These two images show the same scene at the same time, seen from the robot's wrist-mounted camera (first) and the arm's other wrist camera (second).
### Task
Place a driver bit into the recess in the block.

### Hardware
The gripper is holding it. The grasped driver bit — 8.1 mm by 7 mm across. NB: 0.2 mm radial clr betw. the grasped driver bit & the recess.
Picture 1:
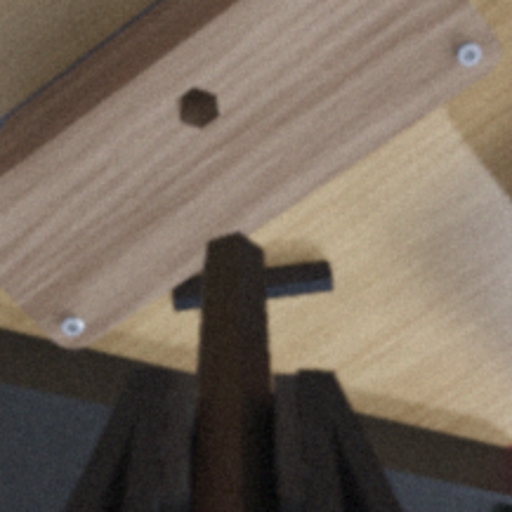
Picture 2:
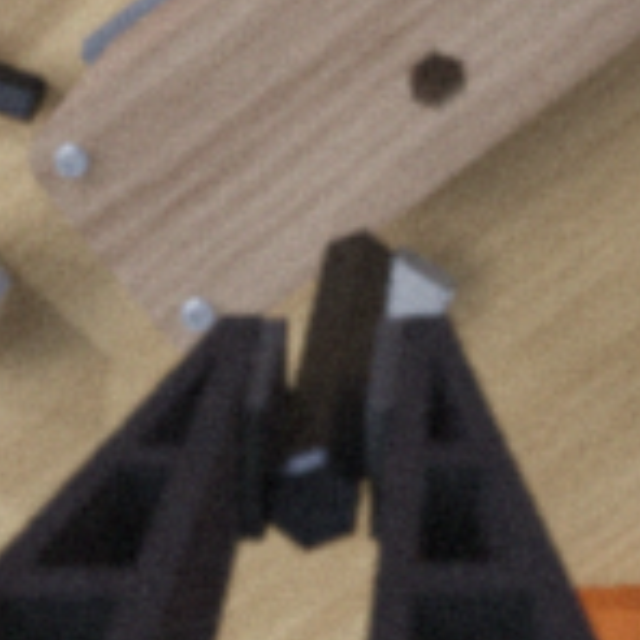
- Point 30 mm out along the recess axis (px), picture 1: [188, 201]
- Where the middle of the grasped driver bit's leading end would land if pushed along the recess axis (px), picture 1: [233, 93]
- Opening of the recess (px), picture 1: [197, 108]
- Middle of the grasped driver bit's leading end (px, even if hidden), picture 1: [233, 256]
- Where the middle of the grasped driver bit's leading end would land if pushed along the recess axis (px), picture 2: [388, 102]
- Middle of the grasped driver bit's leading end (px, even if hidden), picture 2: [358, 264]

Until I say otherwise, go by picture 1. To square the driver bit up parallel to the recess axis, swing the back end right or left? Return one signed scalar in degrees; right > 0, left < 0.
0

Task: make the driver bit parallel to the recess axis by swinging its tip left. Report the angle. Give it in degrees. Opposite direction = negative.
0
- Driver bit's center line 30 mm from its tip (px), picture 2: [327, 432]
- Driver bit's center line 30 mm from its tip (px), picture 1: [233, 466]

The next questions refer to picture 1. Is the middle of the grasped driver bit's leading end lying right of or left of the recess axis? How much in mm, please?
Right, 6.1 mm
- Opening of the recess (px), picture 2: [437, 81]

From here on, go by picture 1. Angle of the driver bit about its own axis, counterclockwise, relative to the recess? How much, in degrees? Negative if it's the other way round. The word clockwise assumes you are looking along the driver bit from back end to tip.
-17

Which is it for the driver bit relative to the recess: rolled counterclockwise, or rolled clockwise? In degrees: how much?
Clockwise, 17°

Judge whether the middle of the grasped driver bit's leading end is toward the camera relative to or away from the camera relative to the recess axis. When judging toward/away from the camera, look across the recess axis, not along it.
Toward
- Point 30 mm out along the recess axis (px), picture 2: [429, 170]
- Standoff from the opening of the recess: 46.9 mm
